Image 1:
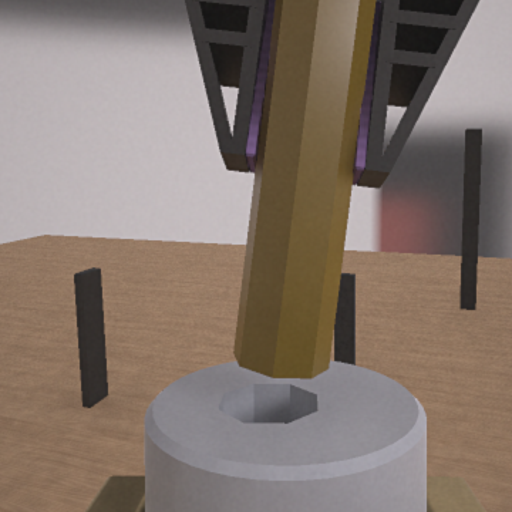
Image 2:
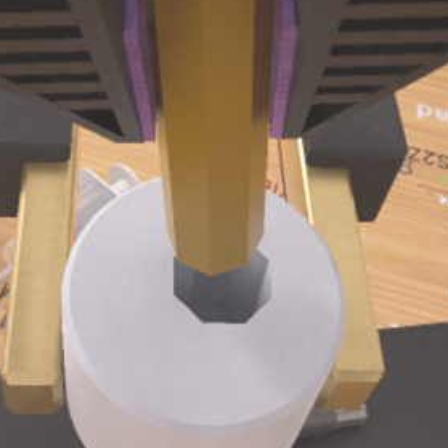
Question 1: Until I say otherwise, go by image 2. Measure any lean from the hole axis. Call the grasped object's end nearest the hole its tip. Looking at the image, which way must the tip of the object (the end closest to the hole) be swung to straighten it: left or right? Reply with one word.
left

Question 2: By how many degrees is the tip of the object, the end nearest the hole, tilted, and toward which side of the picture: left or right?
7° to the right

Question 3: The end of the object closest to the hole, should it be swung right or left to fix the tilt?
It should be swung left.

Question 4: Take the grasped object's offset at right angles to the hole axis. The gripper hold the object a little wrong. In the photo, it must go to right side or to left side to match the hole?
Right side

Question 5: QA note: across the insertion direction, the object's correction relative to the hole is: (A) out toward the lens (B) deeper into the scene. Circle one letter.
A

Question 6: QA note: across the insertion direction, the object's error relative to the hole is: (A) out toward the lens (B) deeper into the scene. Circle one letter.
B

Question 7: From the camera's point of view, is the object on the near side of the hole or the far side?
The far side.
